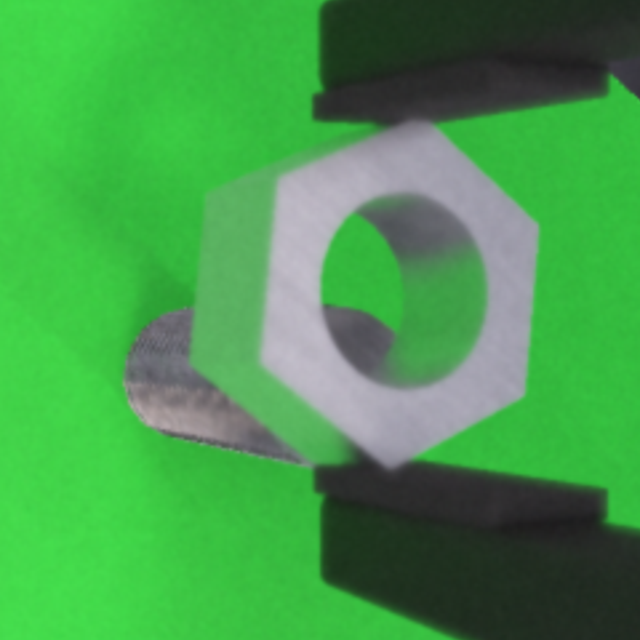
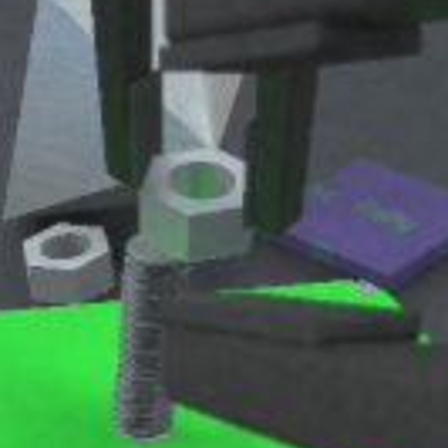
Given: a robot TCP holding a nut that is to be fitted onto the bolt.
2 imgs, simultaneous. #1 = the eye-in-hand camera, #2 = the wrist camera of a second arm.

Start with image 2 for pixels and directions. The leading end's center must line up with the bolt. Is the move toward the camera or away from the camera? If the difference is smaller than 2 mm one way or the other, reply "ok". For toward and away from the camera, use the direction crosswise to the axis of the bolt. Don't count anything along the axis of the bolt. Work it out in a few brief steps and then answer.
Image 2: leading end at (199, 228), bolt at (158, 246)
Image 1: leading end at (325, 297), bolt at (339, 388)
Let g be the gap along the axis, d the offset away from image 2's camera, and s the offset to the right in image 2
s ≈ 6.9 mm
In image 2 it looks 3.8 mm out along the axis: 0.89 g + 0.46 d - 0.01 s = 3.8
In image 1 it looks -1.5 mm out along the axis: 0.36 g - 0.74 d - 0.57 s = -1.5
Solving: g = 4.8 mm, d = -0.9 mm
Answer: ok

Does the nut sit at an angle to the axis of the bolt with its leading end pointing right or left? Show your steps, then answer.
Leading end at (199, 228)
10 mm back along its center line: (201, 181)
If it were straight, that would be at (204, 177)
The difference has a component of 3.5 px left
At about 5.75 px/mm, that's 3.5 / 5.75 = 0.6 mm
Its back end leans asin(0.6 / 10) = 3° that way, so its leading end points right
Answer: right

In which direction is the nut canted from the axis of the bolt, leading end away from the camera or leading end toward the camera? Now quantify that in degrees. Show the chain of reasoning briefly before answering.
Leading end at (199, 228)
10 mm back along its center line: (201, 181)
If it were straight, that would be at (204, 177)
The difference has a component of 3.5 px toward the camera
At about 2.43 px/mm, that's 3.5 / 2.43 = 1.4 mm
Its back end leans asin(1.4 / 10) = 8° that way, so its leading end points away from the camera
Answer: away, 8 degrees
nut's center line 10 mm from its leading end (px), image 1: (404, 291)
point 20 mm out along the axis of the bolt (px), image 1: (459, 399)
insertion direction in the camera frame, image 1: [-0.36, 0.00, 0.93]
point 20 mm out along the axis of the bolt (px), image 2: (168, 144)
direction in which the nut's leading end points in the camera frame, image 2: [-0.02, 0.82, 0.57]
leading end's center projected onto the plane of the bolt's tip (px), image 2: (197, 252)
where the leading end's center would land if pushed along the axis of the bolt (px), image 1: (301, 298)
